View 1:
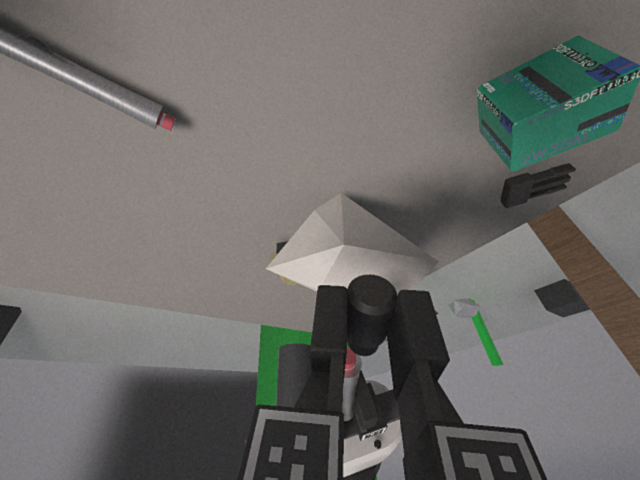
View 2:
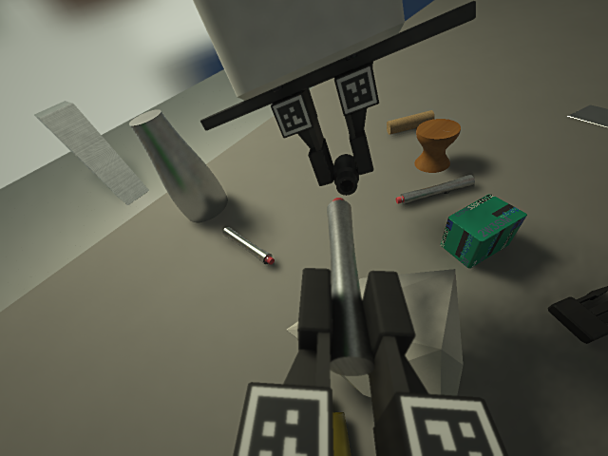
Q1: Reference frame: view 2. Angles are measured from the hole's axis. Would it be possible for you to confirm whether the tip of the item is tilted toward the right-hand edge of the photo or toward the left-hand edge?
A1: It is tilted toward the left-hand edge.
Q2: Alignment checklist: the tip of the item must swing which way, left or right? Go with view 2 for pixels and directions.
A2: right
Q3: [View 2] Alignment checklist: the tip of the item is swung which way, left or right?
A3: left
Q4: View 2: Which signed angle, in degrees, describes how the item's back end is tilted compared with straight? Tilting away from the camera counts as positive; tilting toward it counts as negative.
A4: +2°
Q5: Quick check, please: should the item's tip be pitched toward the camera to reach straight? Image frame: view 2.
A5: No
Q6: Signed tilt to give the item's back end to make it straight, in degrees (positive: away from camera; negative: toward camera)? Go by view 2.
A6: -2°
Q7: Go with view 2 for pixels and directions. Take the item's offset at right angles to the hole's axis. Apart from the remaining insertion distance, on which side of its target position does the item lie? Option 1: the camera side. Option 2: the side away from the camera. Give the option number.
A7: 2
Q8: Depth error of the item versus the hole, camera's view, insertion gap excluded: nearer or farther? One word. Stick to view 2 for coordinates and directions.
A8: farther
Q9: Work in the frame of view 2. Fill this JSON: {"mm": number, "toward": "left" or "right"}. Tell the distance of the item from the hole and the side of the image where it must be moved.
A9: {"mm": 4.6, "toward": "right"}
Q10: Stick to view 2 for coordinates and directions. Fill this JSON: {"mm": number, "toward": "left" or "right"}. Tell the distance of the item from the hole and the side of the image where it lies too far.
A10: {"mm": 4.6, "toward": "left"}
